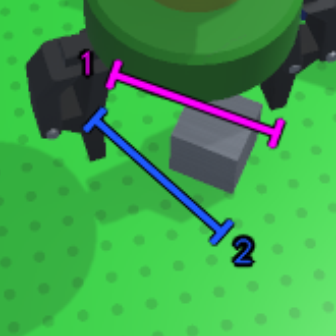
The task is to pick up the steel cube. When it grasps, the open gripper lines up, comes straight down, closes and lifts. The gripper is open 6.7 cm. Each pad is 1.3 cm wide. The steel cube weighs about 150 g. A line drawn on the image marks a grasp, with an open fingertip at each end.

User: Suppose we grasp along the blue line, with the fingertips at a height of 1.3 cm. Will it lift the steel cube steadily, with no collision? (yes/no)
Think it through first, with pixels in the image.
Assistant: Open fingertips: (94, 119) and (221, 232)
Way in: clear.
Between the pads: nothing. They close 0.4 cm to the side of it.
Answer: no
